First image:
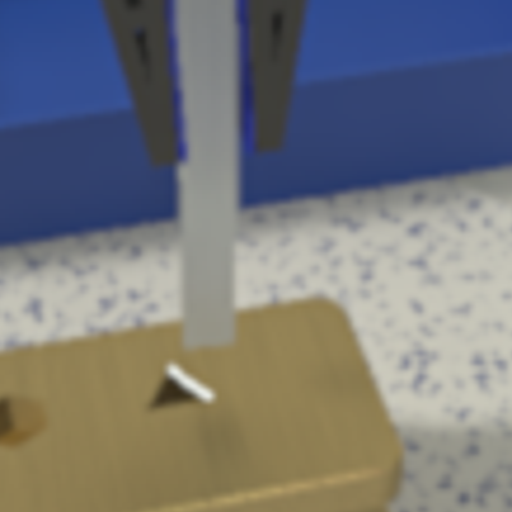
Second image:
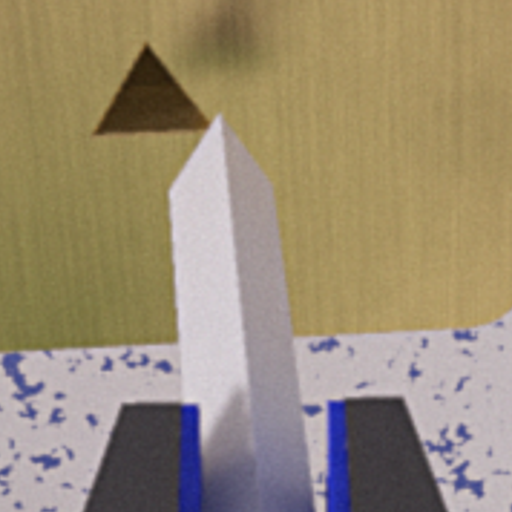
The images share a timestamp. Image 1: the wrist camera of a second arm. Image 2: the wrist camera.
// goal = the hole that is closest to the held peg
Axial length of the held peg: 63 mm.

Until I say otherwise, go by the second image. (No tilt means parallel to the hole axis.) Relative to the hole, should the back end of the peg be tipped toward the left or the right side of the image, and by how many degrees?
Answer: Toward the left side, 4 degrees
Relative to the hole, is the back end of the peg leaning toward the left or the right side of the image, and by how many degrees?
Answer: Toward the right side, 4 degrees
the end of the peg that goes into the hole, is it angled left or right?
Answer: left
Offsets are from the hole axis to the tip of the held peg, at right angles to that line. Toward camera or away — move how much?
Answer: 0.9 mm away from the camera.
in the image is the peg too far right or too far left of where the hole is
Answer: too far right
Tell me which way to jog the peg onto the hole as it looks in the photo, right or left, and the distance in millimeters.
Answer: Left, 5.5 millimeters
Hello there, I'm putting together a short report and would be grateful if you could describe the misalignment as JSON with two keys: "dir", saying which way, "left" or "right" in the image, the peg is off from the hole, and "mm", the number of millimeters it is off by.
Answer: {"dir": "right", "mm": 5.5}
